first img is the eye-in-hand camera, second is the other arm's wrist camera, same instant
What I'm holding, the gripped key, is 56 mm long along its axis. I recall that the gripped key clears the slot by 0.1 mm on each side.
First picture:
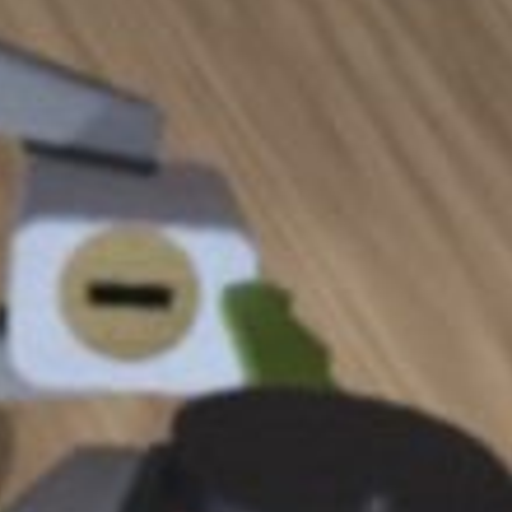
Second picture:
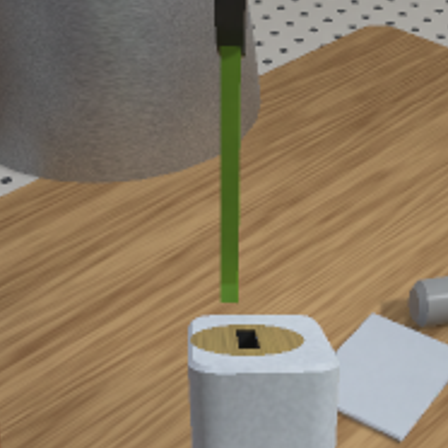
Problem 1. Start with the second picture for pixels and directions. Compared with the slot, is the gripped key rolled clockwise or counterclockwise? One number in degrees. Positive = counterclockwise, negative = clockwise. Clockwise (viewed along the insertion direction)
-4
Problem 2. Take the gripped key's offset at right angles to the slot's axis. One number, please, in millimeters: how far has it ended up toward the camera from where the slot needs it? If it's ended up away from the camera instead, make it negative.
-13 mm
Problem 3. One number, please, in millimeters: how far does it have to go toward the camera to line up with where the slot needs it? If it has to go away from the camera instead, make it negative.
+13 mm
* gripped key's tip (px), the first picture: [257, 292]
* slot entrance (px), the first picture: [129, 295]
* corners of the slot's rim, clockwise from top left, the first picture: [86, 280], [174, 285], [172, 310], [85, 305]
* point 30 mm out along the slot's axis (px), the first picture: [143, 403]
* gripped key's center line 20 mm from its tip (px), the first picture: [291, 364]
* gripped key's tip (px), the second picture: [229, 301]
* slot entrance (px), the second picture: [247, 339]
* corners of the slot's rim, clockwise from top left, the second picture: [235, 330], [255, 330], [260, 349], [239, 349]
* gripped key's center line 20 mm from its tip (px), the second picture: [230, 141]
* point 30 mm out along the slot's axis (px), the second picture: [245, 59]
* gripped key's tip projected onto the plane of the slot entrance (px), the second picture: [229, 314]
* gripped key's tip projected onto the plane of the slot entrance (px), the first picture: [255, 286]
